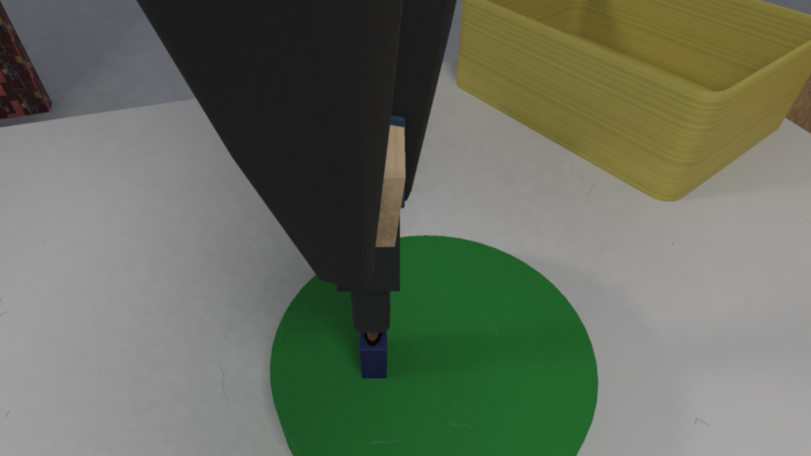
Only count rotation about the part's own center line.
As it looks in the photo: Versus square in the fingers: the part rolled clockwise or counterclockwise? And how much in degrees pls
counterclockwise, 17.9 deg

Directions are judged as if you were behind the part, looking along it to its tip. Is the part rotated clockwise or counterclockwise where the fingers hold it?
counterclockwise

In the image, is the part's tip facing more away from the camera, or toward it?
away

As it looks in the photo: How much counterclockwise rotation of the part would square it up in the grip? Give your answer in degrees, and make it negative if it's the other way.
-17.9
